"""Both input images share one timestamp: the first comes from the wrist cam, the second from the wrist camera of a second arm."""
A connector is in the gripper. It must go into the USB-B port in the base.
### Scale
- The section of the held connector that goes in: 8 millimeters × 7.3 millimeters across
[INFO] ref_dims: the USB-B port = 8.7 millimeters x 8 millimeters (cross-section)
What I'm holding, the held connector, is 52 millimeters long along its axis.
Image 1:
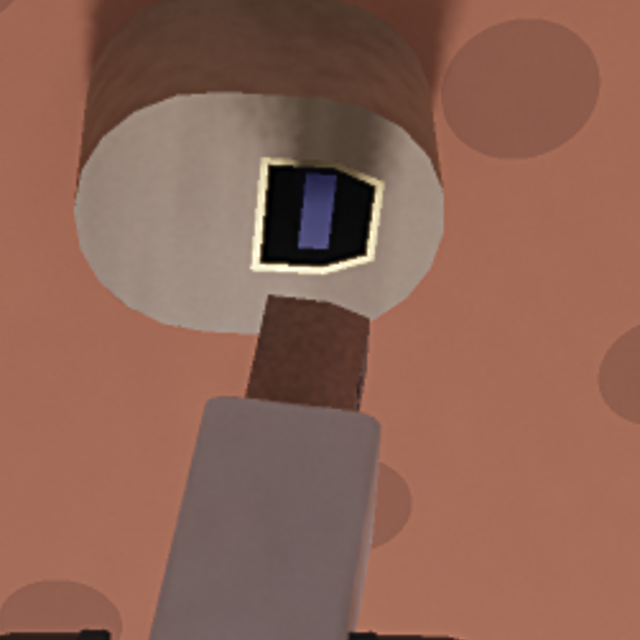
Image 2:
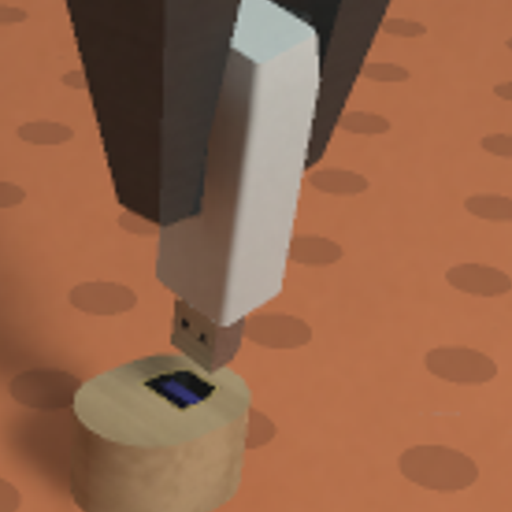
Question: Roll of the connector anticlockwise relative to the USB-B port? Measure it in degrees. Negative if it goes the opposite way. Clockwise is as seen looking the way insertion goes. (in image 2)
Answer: +4

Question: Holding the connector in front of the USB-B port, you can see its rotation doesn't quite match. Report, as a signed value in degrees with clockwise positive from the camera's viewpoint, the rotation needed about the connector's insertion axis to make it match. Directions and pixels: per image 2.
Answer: +4 degrees

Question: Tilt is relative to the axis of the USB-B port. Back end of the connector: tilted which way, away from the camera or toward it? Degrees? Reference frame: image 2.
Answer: Toward the camera, 14°

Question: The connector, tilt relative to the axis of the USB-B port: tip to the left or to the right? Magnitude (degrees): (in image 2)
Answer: Left, 1 deg
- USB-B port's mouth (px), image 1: [317, 218]
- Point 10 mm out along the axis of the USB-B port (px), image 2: [187, 328]
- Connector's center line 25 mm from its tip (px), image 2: [227, 210]

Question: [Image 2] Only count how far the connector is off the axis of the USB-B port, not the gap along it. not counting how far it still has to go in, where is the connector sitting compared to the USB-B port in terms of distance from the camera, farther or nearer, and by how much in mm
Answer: nearer, 2.8 mm

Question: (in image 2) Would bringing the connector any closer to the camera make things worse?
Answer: Yes
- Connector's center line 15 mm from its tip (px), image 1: [285, 498]

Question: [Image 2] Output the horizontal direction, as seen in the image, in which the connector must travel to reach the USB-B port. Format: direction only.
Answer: left

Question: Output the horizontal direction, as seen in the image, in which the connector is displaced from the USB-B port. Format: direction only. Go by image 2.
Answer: right
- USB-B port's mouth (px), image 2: [182, 387]
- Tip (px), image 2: [208, 348]
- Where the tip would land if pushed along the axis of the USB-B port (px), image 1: [315, 266]
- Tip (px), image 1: [318, 337]
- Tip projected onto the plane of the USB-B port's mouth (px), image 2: [203, 400]
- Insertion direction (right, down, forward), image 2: [-0.04, 0.79, 0.62]
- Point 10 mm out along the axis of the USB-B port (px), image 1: [321, 298]

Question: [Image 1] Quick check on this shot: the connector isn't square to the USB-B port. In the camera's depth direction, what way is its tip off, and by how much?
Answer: Toward the camera, 10°

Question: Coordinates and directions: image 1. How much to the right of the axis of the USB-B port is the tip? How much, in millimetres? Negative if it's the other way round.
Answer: -0.3

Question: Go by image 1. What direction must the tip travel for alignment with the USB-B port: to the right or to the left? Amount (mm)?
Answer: Right, 0.3 mm
